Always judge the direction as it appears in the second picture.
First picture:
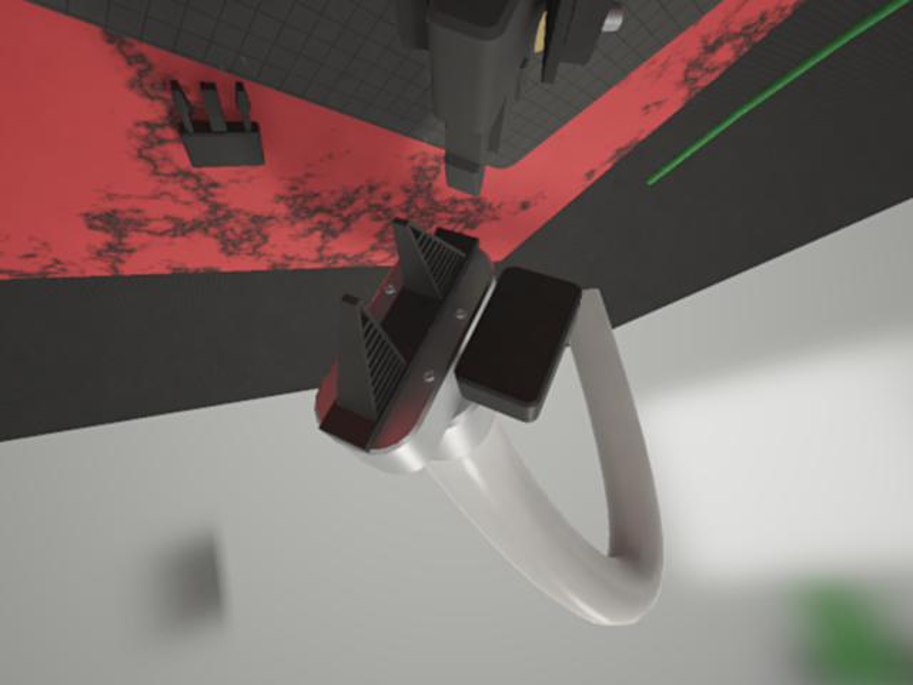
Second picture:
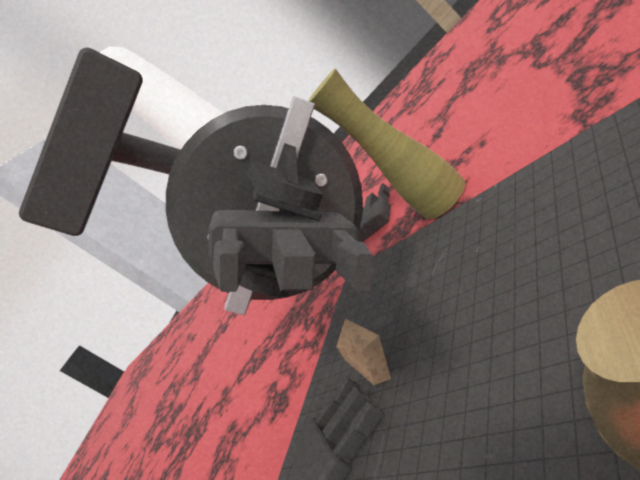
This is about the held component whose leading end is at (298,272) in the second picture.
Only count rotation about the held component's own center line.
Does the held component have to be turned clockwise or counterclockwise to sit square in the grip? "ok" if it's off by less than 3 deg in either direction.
clockwise
